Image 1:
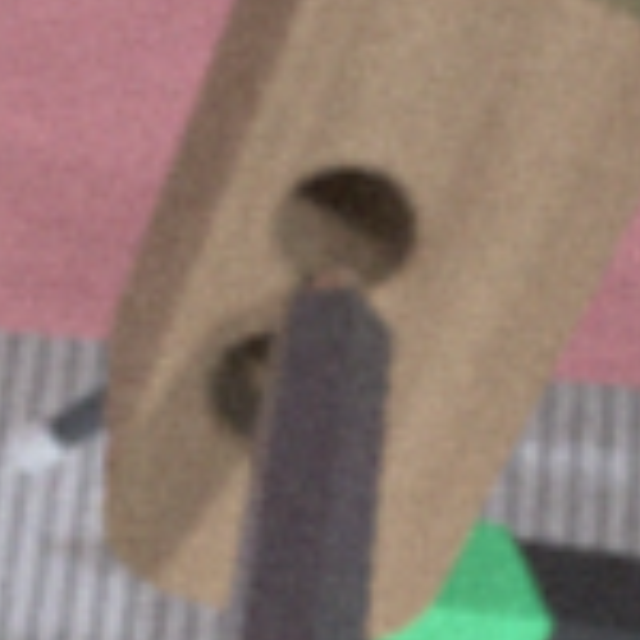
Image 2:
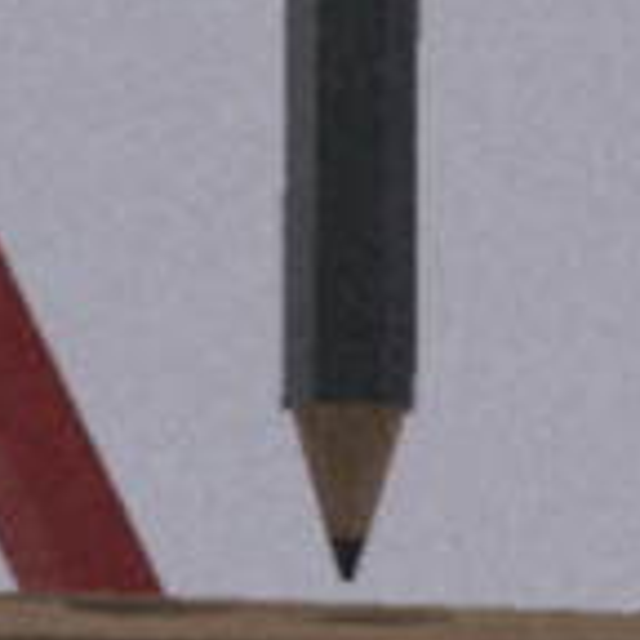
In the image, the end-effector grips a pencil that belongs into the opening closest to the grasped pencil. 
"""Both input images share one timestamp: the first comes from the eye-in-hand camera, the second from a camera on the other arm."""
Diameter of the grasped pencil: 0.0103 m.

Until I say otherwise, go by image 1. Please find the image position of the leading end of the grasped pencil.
(341, 264)

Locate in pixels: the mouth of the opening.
(348, 236)

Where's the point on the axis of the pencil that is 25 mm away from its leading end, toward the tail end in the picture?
(322, 413)

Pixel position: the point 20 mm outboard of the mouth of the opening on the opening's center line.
(358, 353)

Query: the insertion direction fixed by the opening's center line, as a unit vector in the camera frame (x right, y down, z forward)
[-0.06, -0.68, 0.73]

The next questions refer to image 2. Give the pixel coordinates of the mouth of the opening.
(366, 614)

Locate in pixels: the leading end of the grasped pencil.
(347, 581)

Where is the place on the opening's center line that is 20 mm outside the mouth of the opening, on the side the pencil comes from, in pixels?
(375, 349)

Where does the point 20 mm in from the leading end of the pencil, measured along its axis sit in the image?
(349, 318)

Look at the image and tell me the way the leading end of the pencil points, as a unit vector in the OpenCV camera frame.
[-0.01, 1.00, -0.05]

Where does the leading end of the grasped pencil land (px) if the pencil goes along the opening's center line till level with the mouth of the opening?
(346, 614)

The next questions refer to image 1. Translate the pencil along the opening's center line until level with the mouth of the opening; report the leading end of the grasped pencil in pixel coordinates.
(340, 251)

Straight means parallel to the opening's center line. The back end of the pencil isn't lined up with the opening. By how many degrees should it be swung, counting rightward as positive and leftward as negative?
+6°

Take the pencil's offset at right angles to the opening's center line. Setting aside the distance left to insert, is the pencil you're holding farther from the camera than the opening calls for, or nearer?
Farther
